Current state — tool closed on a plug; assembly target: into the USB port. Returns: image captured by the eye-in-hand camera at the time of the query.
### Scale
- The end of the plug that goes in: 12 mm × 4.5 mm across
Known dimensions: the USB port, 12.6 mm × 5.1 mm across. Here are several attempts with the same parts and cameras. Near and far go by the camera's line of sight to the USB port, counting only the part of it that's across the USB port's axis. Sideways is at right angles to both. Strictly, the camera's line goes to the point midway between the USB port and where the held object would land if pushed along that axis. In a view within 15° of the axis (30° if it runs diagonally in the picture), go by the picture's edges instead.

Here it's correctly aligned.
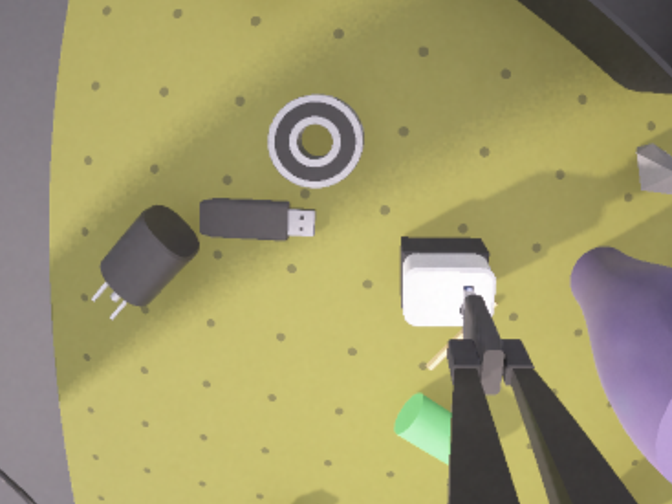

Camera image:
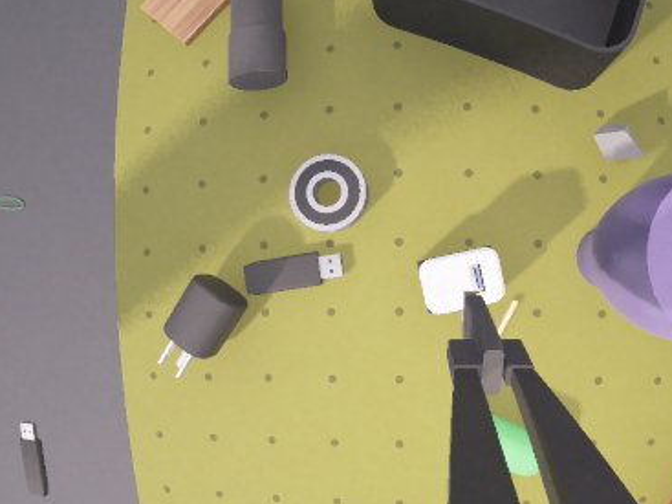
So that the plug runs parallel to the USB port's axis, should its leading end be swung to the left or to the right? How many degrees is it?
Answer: Right, 4 degrees
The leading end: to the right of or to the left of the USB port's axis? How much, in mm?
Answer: Left, 6 mm
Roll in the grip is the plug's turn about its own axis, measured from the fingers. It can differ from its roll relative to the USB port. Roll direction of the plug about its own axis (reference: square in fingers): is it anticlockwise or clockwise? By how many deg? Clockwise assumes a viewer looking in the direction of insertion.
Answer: 0 degrees
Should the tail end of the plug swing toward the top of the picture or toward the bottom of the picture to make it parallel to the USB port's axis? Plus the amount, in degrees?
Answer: Up, 18 degrees
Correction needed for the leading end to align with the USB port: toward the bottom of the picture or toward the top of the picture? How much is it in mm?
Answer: Up, 9 mm

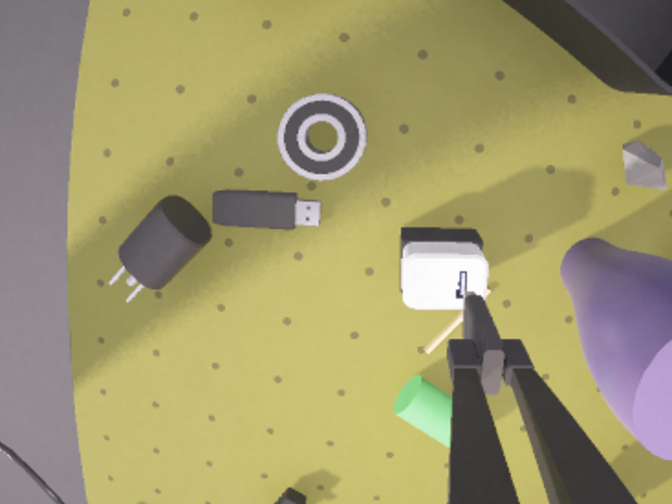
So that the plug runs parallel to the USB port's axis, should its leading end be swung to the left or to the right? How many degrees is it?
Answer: 0 degrees
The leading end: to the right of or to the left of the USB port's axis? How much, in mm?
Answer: 0 mm
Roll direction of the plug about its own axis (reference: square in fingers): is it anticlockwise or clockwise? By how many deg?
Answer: 0 degrees
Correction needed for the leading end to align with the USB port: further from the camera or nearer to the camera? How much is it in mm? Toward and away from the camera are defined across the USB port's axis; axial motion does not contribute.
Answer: 0 mm
